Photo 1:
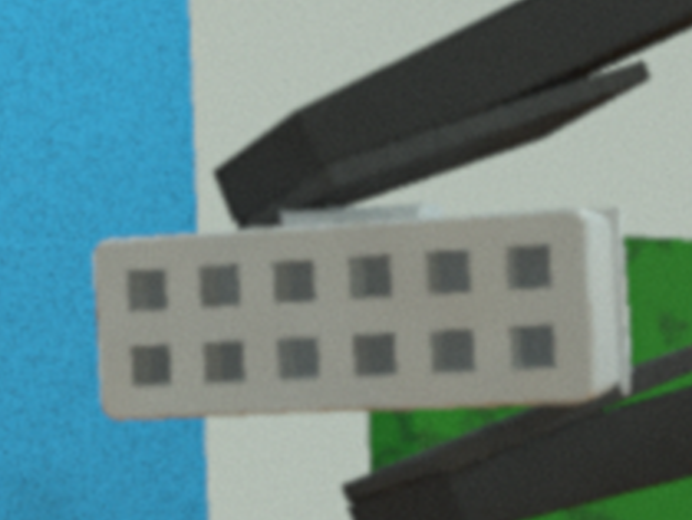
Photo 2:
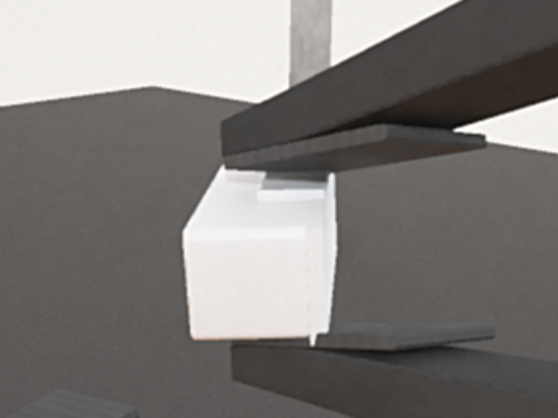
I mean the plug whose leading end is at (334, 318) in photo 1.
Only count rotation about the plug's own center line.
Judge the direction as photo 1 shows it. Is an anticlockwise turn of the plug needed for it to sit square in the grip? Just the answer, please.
yes

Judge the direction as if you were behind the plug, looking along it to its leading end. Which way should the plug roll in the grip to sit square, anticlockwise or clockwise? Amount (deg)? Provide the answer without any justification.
clockwise, 19°
